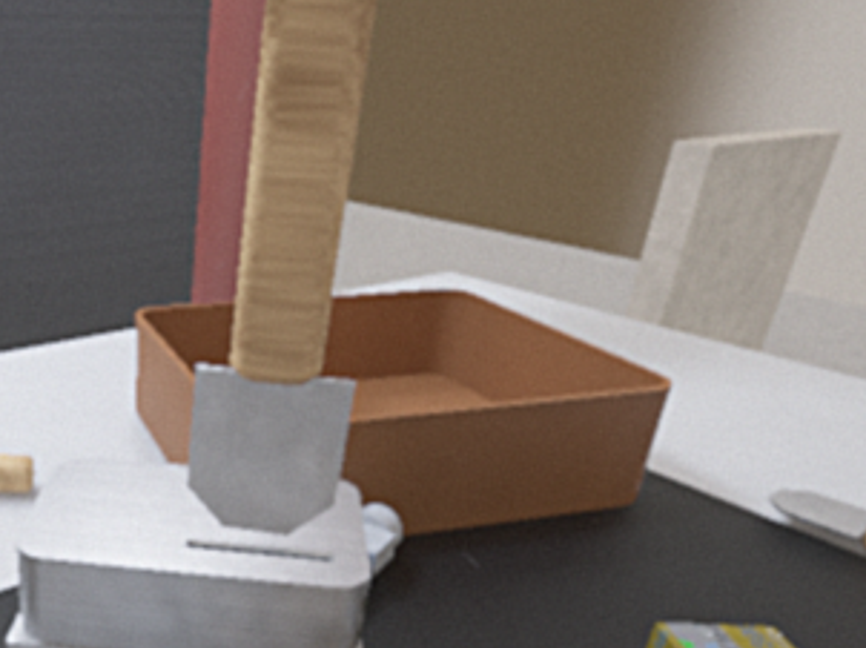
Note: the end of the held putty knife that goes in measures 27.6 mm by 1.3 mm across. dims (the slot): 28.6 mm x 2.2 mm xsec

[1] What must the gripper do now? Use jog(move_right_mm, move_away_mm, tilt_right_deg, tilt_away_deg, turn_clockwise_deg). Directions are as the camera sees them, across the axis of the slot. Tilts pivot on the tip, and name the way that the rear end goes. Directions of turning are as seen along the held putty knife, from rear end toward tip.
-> jog(1.1, 6.9, -2, -1, -2)
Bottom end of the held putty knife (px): (255, 530)
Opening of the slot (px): (258, 550)
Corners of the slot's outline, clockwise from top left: (189, 540), (330, 554), (330, 560), (188, 546)
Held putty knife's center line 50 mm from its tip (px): (287, 271)
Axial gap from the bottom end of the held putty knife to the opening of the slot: 8.7 mm
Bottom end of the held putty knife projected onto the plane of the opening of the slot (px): (251, 568)
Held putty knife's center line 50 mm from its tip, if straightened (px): (277, 272)
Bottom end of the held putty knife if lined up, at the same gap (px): (262, 513)
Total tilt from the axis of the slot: 2°
